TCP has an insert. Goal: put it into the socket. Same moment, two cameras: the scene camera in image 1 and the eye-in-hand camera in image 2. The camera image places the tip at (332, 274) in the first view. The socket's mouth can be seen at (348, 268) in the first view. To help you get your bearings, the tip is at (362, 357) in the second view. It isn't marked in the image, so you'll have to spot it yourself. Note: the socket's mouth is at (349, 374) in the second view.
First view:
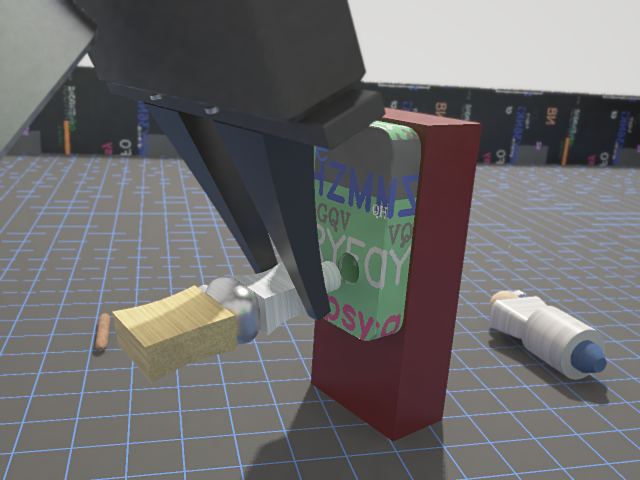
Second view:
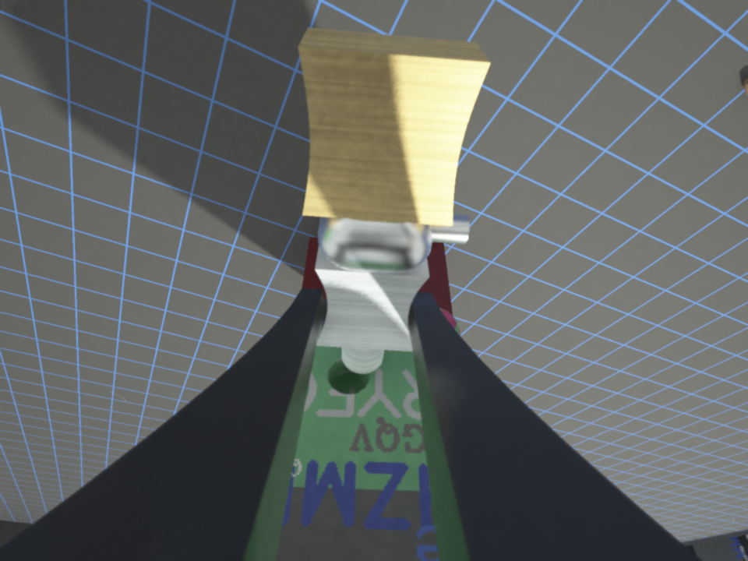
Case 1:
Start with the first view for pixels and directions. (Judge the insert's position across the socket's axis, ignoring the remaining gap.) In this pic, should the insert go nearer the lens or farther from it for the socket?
Nearer
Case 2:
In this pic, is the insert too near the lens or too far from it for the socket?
Too far
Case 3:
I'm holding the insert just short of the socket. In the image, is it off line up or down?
down
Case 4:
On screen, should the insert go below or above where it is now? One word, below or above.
above
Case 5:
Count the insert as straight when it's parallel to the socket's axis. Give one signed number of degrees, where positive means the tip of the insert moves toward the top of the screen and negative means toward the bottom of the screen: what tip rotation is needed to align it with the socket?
-6.6
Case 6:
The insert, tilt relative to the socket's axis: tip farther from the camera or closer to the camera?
closer
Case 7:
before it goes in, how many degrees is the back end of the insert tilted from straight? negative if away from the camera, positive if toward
-6.1°
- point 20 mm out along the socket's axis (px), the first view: (303, 278)
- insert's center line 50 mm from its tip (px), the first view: (207, 319)
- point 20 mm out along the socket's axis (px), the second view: (348, 332)
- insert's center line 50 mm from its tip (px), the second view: (379, 190)
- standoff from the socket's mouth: 4.3 mm
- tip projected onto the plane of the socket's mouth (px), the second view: (361, 366)
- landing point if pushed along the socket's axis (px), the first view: (341, 273)
